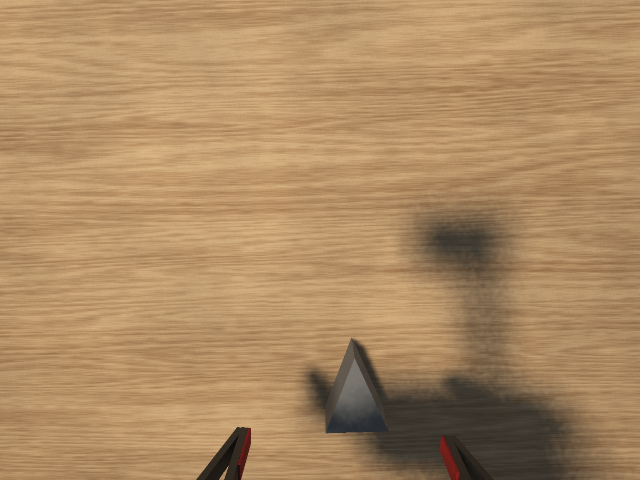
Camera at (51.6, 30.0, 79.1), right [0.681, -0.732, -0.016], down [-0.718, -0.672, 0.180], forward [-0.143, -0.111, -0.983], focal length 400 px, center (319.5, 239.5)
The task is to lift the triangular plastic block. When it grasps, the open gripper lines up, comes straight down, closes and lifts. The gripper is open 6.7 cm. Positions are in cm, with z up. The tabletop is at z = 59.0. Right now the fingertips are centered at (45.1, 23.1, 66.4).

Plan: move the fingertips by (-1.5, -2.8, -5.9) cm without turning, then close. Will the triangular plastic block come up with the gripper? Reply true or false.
true

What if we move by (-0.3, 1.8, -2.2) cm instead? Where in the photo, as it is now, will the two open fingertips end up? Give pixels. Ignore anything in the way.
(222, 376) and (388, 383)

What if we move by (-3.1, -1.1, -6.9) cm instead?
(253, 401) and (377, 405)

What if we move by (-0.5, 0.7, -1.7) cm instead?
(236, 404) and (405, 411)
